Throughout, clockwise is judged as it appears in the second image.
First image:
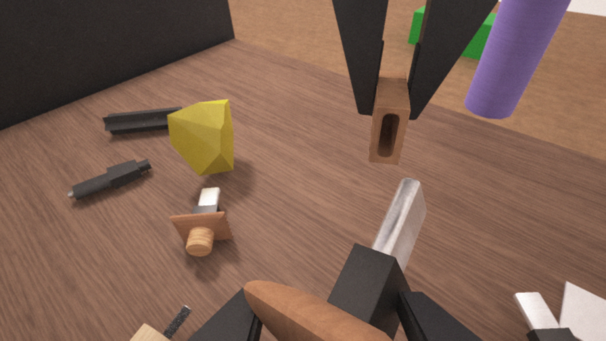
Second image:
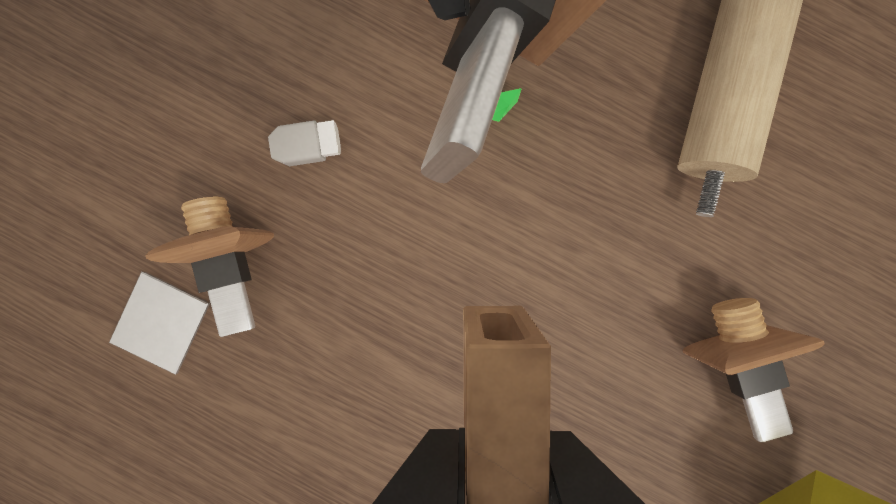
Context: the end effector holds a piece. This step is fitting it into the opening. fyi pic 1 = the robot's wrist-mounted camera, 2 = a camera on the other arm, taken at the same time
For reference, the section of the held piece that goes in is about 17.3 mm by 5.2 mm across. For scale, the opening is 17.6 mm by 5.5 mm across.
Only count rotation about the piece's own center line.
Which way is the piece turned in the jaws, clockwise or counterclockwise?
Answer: clockwise
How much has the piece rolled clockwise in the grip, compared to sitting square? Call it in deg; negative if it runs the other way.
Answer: 27
